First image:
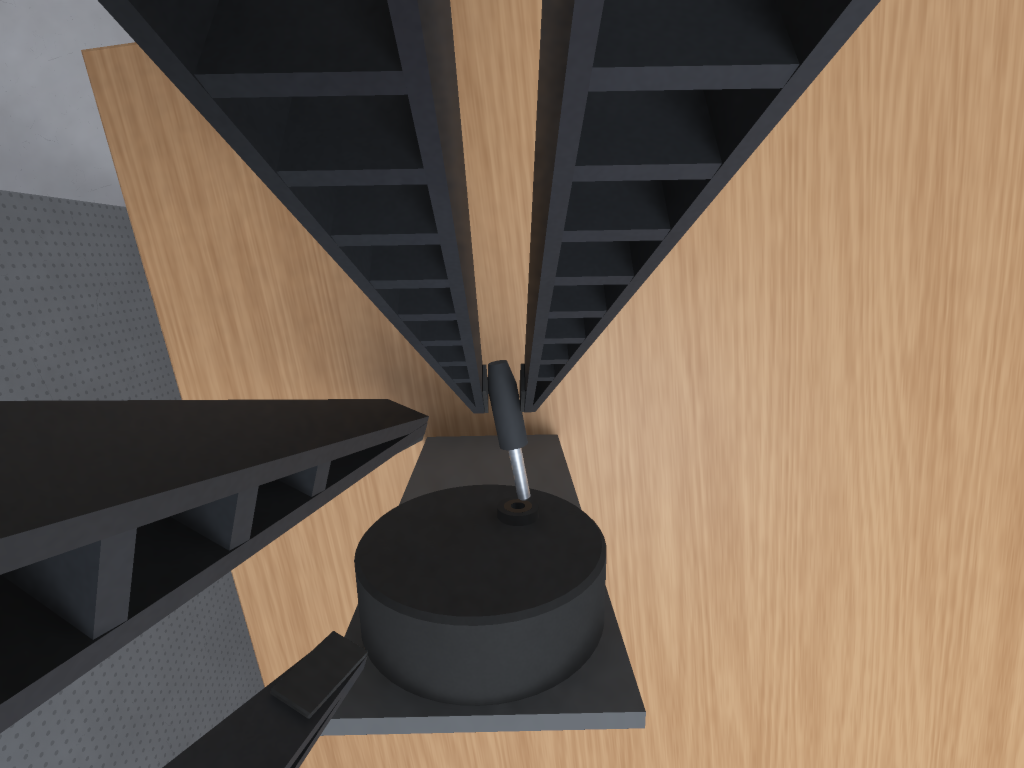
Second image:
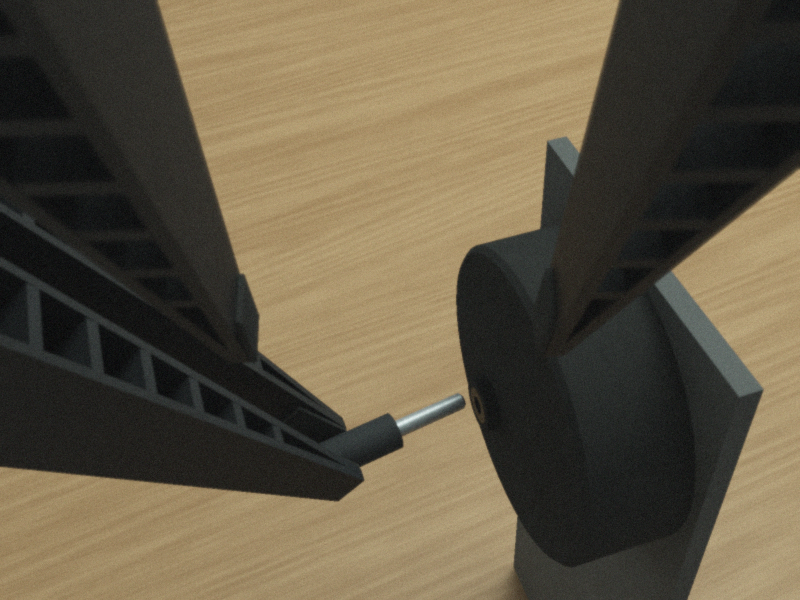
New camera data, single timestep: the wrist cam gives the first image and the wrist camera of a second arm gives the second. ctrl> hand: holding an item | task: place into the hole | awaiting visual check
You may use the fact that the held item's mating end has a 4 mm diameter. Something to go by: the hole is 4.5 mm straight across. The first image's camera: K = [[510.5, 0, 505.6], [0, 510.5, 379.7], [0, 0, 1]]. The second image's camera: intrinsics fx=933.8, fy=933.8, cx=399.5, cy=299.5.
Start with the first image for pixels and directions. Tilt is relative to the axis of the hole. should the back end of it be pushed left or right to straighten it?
right
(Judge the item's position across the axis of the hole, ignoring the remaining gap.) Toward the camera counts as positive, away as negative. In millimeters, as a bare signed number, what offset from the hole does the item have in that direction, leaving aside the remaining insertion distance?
0.9
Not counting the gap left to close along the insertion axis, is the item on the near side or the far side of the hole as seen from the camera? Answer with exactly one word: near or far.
near
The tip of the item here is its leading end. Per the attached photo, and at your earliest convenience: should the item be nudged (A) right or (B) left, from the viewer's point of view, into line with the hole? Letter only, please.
B
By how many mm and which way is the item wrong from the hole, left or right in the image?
2.0 mm right
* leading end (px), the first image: (524, 498)
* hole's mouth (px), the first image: (518, 505)
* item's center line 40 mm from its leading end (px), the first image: (499, 374)
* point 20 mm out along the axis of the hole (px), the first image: (517, 445)
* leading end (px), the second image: (462, 399)
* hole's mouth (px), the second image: (477, 405)
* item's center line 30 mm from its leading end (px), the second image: (347, 451)
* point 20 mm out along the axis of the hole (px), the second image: (396, 428)
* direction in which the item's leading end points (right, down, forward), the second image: [0.88, -0.36, 0.30]
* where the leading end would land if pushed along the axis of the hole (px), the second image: (474, 396)
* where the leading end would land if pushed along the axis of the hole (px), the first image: (524, 507)
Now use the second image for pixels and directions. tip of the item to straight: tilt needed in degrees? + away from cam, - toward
-6°
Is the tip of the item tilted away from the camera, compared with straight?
Yes
